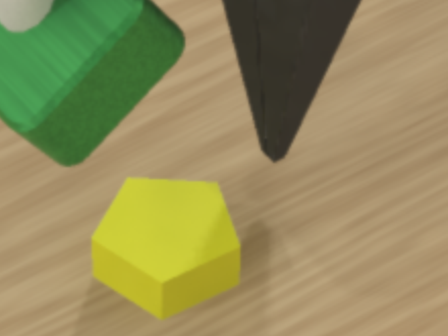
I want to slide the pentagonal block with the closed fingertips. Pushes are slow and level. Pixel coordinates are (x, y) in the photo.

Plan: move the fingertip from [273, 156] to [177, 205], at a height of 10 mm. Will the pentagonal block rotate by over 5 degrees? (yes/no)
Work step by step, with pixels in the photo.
In the photo, it goes mostly left.
The center of mass is at [167, 243]. Projected to the push's height, it's at [167, 237].
The push's line passes above the center of mass.
Pushing left, above the center of mass, turns it counterclockwise.
Answer: yes
